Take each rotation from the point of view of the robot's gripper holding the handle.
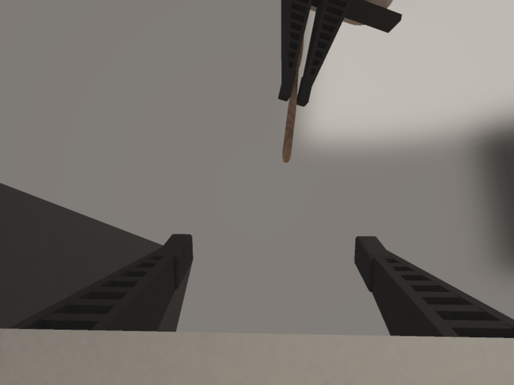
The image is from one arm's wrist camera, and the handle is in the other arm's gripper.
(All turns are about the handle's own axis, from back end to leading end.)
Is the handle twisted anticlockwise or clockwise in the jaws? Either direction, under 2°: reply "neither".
clockwise
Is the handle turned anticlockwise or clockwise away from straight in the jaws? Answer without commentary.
clockwise
